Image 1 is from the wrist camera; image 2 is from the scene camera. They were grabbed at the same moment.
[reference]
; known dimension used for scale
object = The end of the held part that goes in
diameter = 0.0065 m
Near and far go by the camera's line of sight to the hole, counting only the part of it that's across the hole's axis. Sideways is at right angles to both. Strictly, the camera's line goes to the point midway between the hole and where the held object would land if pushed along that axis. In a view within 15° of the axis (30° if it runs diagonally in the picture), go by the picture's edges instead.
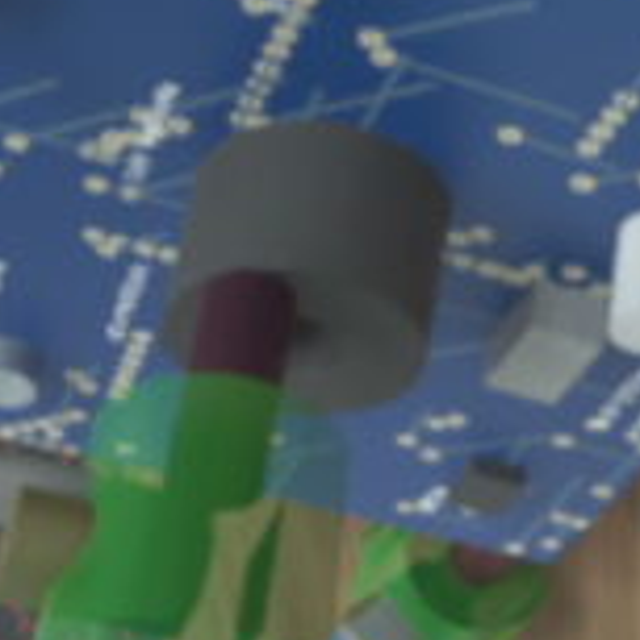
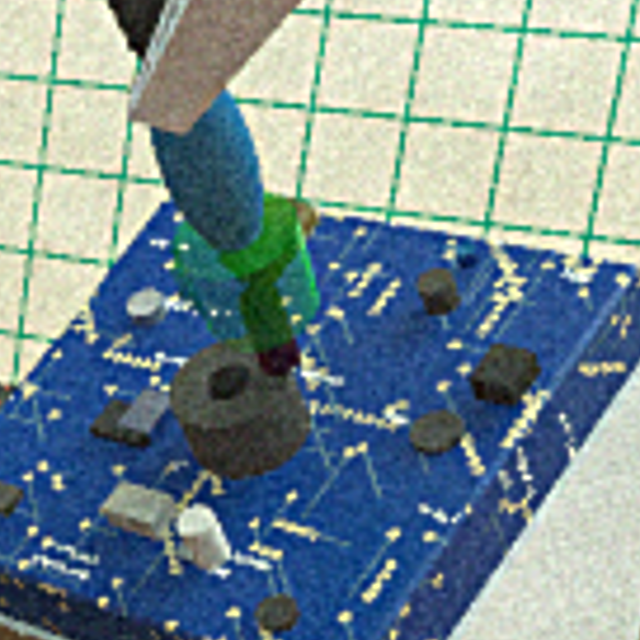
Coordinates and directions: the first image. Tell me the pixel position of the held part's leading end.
(250, 296)
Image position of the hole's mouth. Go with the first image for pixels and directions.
(293, 346)
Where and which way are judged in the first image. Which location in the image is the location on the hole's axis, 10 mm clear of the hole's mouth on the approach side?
(270, 468)
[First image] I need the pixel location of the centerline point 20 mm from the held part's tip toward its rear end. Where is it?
(200, 556)
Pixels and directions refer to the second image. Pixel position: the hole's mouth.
(227, 381)
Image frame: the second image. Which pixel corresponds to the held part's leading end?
(281, 362)
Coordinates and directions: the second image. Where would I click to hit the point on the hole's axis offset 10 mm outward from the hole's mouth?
(208, 340)
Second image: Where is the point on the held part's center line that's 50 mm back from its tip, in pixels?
(197, 131)
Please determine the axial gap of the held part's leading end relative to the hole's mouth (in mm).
2 mm
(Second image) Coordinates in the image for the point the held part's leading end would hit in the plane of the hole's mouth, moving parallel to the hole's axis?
(284, 369)
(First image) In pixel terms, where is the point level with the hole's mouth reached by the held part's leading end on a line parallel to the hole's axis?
(255, 275)
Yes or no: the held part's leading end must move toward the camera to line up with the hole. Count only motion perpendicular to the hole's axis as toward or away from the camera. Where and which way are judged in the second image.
no
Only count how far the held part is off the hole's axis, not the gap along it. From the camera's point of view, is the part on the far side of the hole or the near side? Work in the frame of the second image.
The near side
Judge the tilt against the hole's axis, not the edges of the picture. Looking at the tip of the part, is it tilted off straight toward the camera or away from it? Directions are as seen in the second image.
Away
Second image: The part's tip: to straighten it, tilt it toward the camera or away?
Toward, by 2°.
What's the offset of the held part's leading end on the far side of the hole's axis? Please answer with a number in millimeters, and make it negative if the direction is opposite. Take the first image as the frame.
-8
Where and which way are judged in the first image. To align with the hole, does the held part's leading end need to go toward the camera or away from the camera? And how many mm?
away, 8 mm
